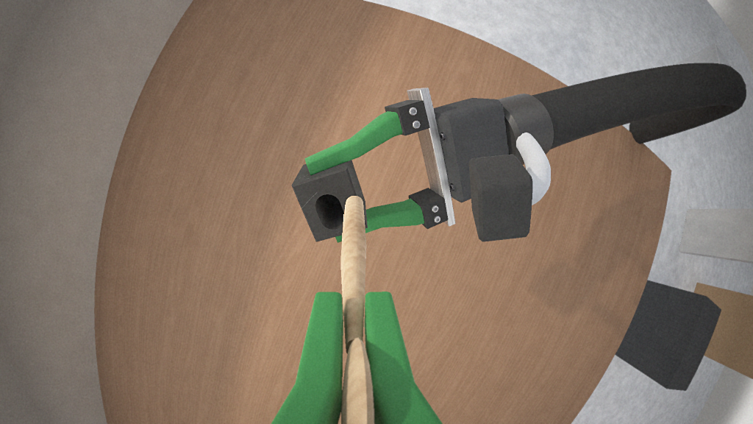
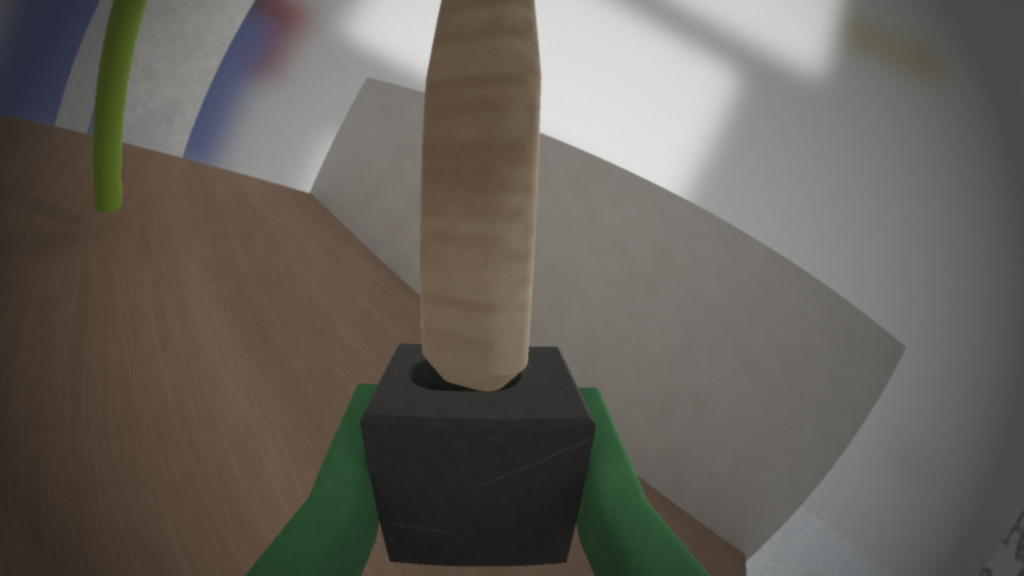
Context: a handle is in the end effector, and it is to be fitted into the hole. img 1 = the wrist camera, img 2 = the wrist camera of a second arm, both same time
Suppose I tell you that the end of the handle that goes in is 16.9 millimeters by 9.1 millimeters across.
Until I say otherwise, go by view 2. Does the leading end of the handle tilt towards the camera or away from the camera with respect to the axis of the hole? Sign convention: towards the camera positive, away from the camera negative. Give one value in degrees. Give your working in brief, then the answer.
Leading end at x=473, y=379
50 mm back along its center line: x=483, y=44
If it were straight, that would be at x=482, y=45
The difference has a component of 0.2 px towards the camera
At about 2.52 px/mm, that's 0.2 / 2.52 = 0.1 mm
Its rear end leans asin(0.1 / 50) = 0° that way
Answer: 0
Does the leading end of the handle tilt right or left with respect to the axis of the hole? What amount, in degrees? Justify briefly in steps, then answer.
Leading end at x=473, y=379
50 mm back along its center line: x=483, y=44
If it were straight, that would be at x=482, y=45
The difference has a component of 0.9 px right
At about 7.1 px/mm, that's 0.9 / 7.1 = 0.1 mm
Its rear end leans asin(0.1 / 50) = 0° that way
Answer: 0°
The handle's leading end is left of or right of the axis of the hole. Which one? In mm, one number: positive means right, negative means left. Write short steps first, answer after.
Leading end at x=473, y=379, hole at x=464, y=373
Gap along the axis ≈ 6.1 mm
Pushed straight in, it lands at x=472, y=412
Its miss has a component of 8.1 px right
Scale that way ≈ 5.57 px/mm
Offset = 8.1 / 5.57 = 1.5 mm
Answer: 1.5
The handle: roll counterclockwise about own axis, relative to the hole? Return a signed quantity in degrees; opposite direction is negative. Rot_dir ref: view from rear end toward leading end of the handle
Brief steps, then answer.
Across its leading end, its midline runs from x=445, y=372 to x=502, y=386
Matched to the hole, that would run from x=441, y=378 to x=505, y=379
So it's rolled about 27° clockwise
Answer: -27
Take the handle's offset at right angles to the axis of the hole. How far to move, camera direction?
14.3 mm away from the camera.
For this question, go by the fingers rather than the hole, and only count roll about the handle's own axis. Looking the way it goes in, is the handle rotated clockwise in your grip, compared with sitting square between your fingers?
Yes
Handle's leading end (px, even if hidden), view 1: x=353, y=207
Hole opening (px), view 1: x=330, y=212
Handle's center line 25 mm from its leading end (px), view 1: x=353, y=230
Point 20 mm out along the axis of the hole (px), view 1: x=327, y=230
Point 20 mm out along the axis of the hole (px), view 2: x=465, y=273
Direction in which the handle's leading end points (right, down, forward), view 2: [-0.04, 0.97, 0.25]
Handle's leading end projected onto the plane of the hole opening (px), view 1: x=353, y=202
